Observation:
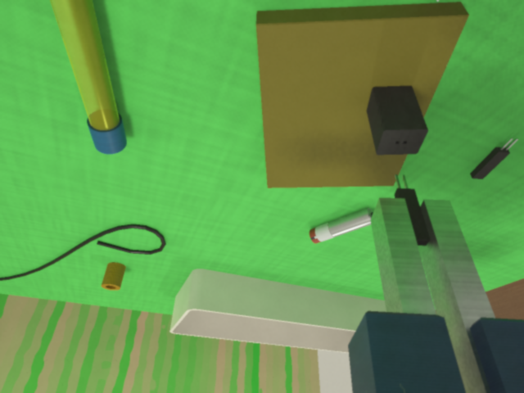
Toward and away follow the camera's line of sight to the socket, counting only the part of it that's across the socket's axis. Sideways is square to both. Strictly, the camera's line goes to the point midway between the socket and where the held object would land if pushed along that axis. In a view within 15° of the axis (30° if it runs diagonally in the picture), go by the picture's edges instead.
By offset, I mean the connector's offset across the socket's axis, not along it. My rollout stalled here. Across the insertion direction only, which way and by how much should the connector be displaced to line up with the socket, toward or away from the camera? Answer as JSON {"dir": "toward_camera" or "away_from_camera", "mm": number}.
{"dir": "toward_camera", "mm": 10}
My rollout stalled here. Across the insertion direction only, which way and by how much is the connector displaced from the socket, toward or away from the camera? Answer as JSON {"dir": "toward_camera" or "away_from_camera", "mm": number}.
{"dir": "away_from_camera", "mm": 10}
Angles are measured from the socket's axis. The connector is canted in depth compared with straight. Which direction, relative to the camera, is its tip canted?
Away from the camera
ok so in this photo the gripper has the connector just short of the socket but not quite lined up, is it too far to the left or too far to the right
too far to the left
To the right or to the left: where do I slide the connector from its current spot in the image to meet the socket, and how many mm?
To the right, 3 mm
